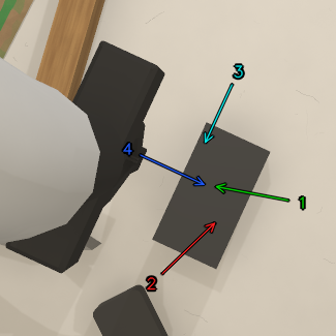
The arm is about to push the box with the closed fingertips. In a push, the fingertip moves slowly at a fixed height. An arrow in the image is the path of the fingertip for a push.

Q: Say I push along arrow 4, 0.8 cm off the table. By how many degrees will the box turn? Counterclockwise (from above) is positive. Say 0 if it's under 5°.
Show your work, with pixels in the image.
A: The push goes from [140, 155] to [203, 184].
In the image, it goes mostly right.
The center of mass is at [213, 192].
The push's line passes through the center of mass.
Pushing right, through the center of mass, slides it with almost no turn.
Answer: 0
